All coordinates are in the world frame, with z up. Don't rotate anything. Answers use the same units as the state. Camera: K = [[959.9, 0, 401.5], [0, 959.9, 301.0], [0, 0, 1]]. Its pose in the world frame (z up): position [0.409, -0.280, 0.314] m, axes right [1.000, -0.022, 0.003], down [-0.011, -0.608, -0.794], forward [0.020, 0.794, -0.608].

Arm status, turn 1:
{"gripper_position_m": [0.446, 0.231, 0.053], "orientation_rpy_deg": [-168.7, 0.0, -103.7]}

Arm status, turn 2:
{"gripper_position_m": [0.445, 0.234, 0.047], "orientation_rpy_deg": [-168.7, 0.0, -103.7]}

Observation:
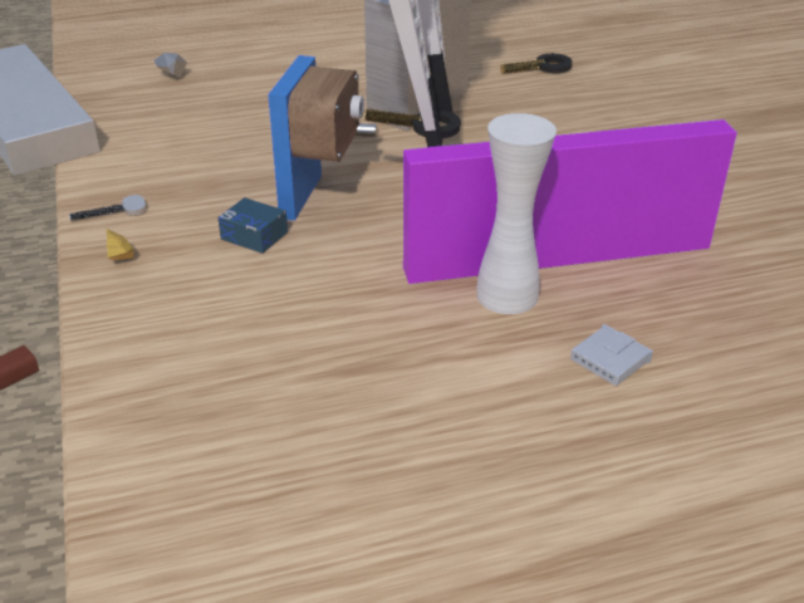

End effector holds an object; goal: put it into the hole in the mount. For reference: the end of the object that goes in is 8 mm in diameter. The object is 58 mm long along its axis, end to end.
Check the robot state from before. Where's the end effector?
[0.445, 0.234, 0.047]

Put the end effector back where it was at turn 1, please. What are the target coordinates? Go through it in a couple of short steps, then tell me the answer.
Now at [0.445, 0.234, 0.047]
Move by [0.001, -0.003, 0.006]
x: 0.445 + 0.001 = 0.446
y: 0.234 - 0.003 = 0.231
z: 0.047 + 0.006 = 0.053
Final answer: [0.446, 0.231, 0.053]

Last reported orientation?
[-168.7, 0.0, -103.7]
